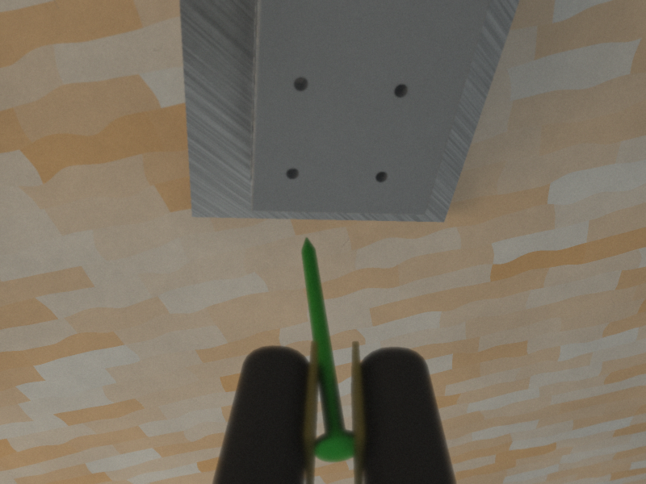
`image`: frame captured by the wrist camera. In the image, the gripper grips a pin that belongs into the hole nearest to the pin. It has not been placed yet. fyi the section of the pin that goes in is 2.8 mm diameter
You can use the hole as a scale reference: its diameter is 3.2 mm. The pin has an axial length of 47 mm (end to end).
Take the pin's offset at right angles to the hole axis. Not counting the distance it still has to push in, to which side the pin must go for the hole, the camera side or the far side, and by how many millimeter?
To the far side, 1.6 mm.
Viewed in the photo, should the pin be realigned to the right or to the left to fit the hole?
Left
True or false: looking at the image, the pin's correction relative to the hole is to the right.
False
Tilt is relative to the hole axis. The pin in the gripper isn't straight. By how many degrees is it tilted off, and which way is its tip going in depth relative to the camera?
1.9°, tip away from the camera
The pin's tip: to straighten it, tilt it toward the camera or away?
Toward, by 1.9°.
